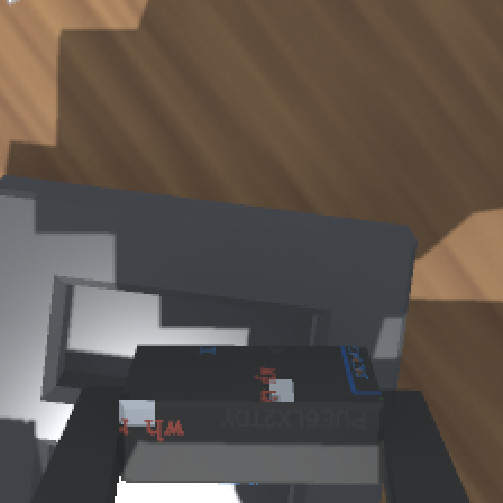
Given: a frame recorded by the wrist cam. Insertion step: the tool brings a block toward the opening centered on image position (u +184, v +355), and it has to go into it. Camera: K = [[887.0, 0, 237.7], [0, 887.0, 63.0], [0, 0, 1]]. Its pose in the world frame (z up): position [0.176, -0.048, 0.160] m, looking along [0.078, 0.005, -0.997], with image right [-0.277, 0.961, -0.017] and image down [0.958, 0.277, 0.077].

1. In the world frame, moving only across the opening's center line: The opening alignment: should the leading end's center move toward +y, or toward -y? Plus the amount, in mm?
11.5 mm -y
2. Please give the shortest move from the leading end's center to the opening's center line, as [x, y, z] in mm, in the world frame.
[1.7, -11.5, 0.0]
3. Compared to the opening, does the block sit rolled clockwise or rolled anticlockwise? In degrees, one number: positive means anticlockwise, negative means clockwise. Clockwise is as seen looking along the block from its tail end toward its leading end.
7
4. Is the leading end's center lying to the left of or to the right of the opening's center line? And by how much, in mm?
11.6 mm right
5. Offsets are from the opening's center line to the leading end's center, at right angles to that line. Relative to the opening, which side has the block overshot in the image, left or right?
Right
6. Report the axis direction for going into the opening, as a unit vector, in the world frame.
[0.00, 0.00, -1.00]
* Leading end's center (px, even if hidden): [251, 379]
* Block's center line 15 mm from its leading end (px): [251, 422]
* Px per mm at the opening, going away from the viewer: 5.6
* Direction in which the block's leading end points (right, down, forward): [0.02, -0.08, 1.00]
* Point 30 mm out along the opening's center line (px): [168, 442]
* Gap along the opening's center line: 5.6 mm
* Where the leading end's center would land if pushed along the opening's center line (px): [251, 365]
